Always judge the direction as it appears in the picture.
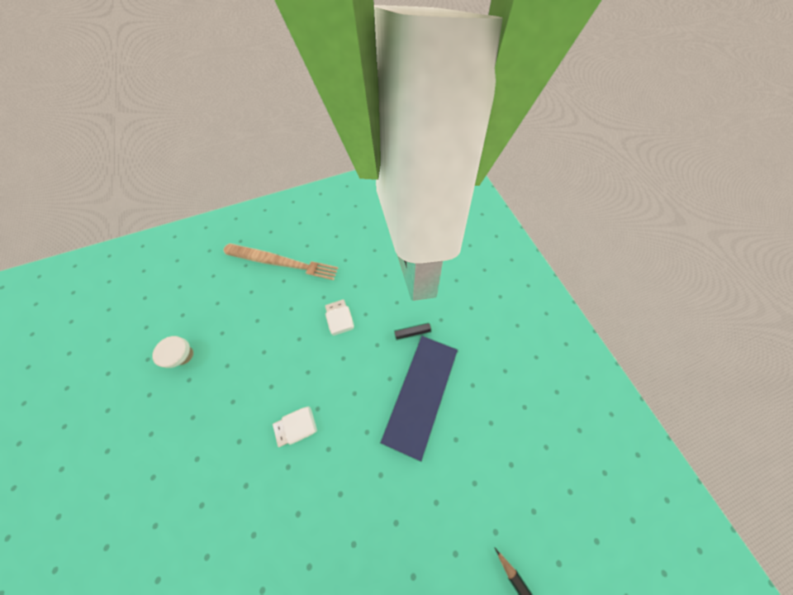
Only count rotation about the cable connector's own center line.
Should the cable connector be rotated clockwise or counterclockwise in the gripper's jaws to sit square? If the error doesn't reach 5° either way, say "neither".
Clockwise
